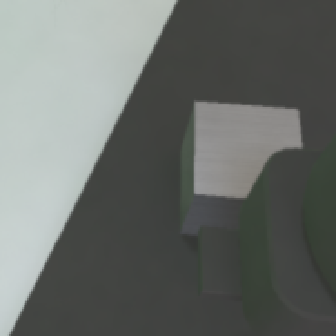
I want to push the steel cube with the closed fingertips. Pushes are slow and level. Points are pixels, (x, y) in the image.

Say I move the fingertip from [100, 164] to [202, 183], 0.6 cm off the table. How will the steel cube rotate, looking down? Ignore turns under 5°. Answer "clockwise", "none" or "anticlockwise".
none
